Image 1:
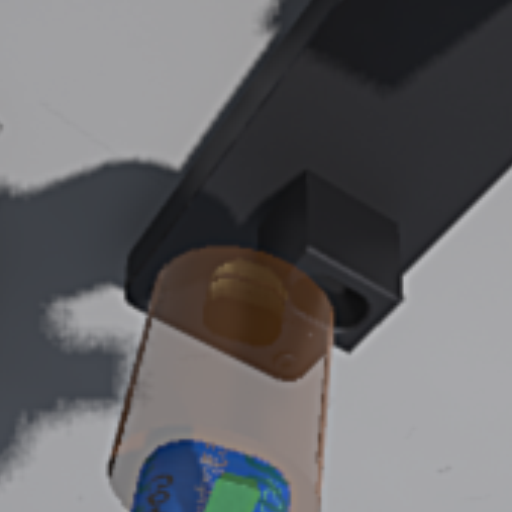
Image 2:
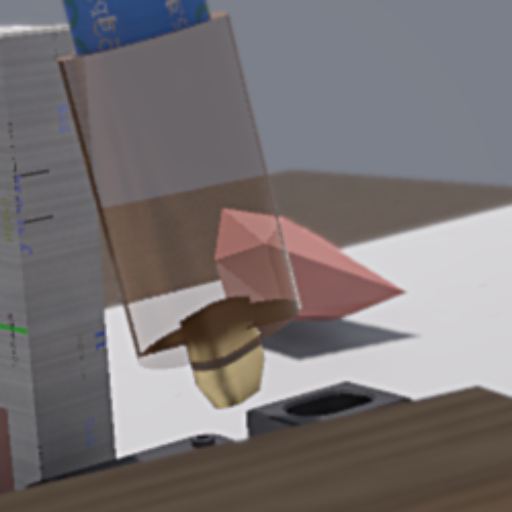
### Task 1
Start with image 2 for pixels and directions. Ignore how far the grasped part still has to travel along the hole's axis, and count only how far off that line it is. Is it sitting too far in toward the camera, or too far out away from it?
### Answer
Too far in toward the camera
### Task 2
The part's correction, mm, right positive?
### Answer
11.8 mm
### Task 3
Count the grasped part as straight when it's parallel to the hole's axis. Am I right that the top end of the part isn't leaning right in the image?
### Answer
Yes
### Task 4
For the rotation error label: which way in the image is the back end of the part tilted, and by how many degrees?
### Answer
Left, 10°
